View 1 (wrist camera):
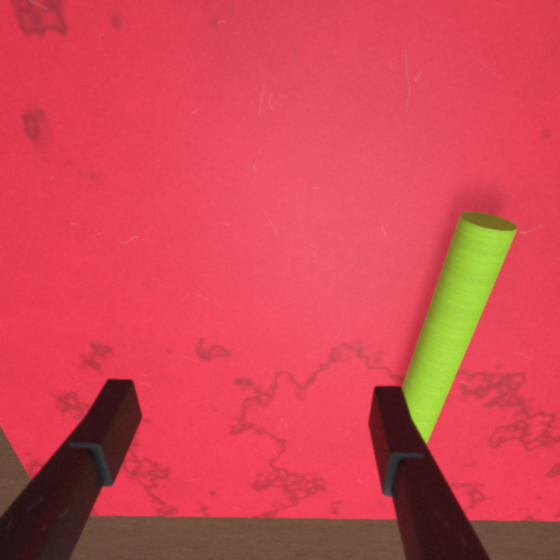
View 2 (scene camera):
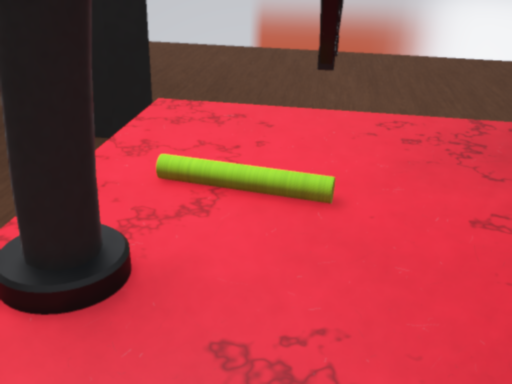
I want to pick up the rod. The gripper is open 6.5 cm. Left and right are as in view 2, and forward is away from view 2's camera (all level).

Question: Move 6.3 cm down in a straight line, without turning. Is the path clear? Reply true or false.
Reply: true
